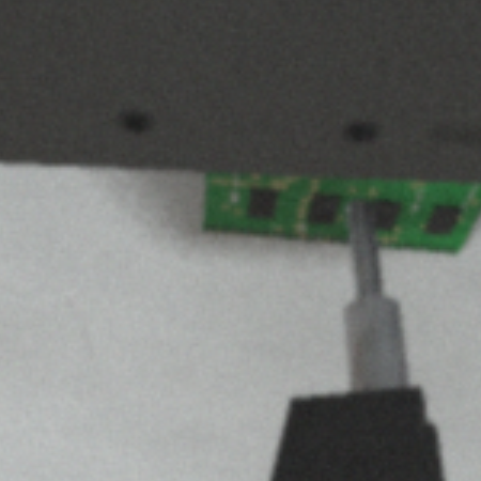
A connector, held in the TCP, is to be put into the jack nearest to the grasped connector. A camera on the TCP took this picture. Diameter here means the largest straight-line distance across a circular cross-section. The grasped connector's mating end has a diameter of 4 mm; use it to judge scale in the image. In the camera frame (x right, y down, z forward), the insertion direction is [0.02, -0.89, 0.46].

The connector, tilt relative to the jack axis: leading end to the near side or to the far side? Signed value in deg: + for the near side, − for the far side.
-1

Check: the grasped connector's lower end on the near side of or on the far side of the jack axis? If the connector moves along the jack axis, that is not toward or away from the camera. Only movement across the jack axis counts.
near side

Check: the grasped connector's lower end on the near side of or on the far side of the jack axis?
near side
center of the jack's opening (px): [361, 132]
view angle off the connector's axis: 56 degrees
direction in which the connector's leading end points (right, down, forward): [-0.07, -0.88, 0.47]
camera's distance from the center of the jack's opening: 15.8 cm
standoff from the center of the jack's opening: 14.5 mm
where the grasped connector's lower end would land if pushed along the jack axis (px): [359, 125]
